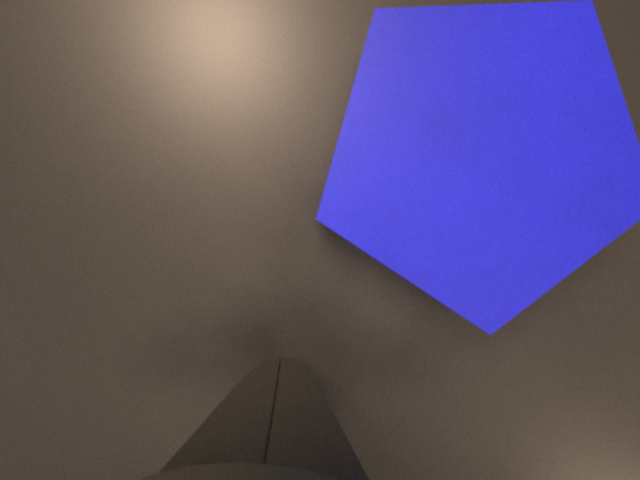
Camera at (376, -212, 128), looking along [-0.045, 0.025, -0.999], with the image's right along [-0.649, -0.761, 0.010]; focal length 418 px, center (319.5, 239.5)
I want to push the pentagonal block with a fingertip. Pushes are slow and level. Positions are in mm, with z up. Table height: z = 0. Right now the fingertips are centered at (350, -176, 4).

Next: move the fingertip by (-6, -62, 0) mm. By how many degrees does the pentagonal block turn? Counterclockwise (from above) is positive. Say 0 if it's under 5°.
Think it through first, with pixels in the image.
The push goes from (281, 364) to (450, 246).
In the image, it goes mostly right.
The center of mass is at (468, 162). Projected to the push's height, it's at (458, 166).
The push's line passes below the center of mass.
Pushing right, below the center of mass, turns it counterclockwise.
Answer: 18
